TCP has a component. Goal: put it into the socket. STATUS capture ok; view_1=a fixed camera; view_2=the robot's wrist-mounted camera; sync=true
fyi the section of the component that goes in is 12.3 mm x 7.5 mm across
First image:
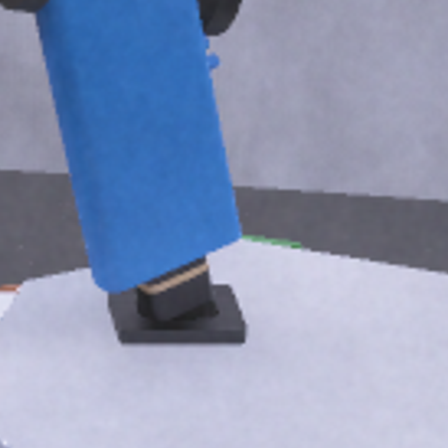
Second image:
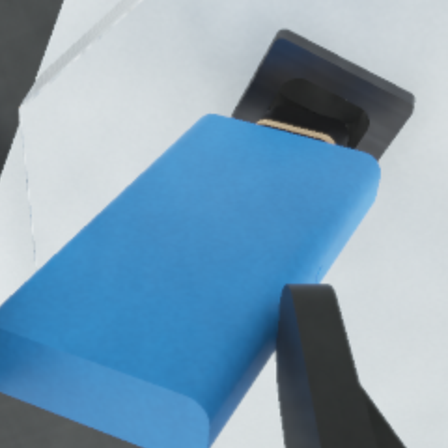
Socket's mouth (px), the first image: (177, 307)
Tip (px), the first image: (177, 304)
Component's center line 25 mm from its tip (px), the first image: (150, 173)
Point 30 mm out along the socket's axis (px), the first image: (189, 146)
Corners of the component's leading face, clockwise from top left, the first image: (137, 310), (195, 284), (217, 298), (158, 324)
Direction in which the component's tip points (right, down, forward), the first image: [0.16, 0.84, 0.52]
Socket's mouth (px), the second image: (318, 118)
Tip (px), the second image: (306, 135)
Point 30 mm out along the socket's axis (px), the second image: (286, 247)
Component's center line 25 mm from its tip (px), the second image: (238, 214)
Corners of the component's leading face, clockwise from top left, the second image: (271, 102), (350, 121), (341, 167), (265, 147)
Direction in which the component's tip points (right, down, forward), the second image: [0.46, -0.56, 0.69]
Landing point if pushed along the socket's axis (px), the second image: (308, 128)
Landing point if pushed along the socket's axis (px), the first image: (176, 313)
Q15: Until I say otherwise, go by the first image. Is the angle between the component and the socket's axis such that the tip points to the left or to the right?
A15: Right
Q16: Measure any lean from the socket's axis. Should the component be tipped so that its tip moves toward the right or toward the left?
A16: Its tip should move toward the left.
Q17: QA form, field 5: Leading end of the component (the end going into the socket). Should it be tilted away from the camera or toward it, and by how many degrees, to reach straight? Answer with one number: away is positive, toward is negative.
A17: -2°
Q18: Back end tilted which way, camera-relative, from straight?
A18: Toward the camera.
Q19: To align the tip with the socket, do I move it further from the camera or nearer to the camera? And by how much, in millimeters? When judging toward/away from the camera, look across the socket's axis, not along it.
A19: 2.2 mm further
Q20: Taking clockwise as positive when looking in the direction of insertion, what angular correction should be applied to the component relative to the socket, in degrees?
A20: 22°
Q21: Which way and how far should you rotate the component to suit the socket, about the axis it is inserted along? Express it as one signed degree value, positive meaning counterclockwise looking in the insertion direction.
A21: -22°
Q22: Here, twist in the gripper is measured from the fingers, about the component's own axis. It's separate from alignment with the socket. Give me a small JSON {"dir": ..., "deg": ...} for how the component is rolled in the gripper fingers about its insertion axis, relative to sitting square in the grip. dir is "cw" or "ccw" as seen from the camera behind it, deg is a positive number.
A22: {"dir": "cw", "deg": 2}
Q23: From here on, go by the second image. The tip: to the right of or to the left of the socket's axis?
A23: Left
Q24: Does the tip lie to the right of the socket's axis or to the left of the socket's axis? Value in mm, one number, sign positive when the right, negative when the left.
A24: -1.0
